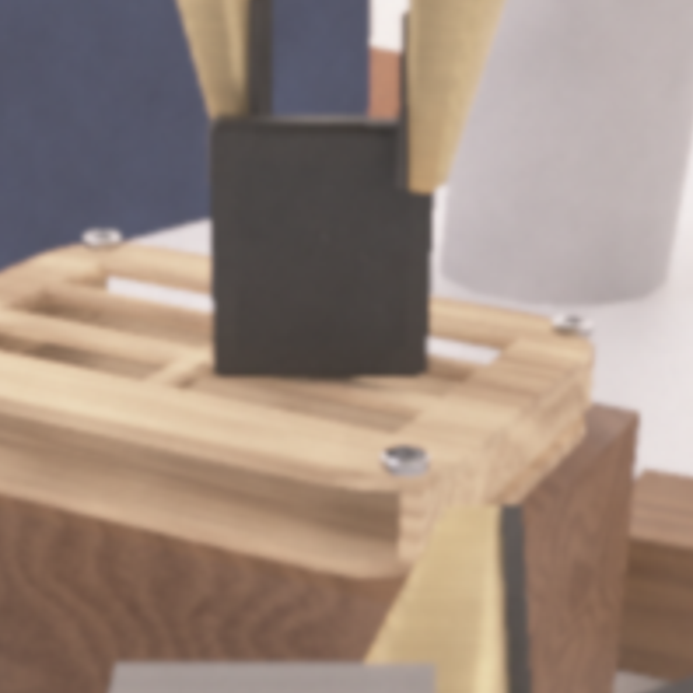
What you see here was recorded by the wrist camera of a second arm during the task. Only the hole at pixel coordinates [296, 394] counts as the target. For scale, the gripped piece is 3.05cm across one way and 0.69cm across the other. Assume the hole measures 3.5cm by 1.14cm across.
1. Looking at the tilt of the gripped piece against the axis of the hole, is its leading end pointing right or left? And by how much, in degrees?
0°

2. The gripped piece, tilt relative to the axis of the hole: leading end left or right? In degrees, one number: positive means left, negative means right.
0

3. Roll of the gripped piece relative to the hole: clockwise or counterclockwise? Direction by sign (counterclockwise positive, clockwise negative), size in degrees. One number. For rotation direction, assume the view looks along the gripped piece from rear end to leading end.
32

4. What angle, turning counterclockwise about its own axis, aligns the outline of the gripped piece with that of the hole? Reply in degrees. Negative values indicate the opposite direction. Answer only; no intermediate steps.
-32

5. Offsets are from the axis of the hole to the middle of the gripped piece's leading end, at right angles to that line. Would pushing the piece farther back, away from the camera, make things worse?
Yes

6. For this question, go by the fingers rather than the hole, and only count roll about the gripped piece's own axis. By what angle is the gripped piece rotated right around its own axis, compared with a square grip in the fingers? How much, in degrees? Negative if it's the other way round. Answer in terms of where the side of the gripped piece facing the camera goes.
30

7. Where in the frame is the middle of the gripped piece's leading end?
x=319, y=372

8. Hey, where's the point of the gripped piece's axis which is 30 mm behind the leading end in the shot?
x=322, y=165

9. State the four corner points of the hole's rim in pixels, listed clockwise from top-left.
x=168, y=384, x=209, y=361, x=426, y=404, x=391, y=431

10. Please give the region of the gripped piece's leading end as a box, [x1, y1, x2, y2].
[221, 367, 417, 378]

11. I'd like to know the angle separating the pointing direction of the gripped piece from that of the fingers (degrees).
0°

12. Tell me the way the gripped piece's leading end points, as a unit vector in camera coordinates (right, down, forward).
[-0.05, 0.90, 0.44]

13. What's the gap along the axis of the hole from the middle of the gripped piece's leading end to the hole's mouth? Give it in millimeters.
1 mm

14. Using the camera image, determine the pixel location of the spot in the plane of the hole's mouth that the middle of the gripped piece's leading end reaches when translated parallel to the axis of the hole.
x=319, y=380
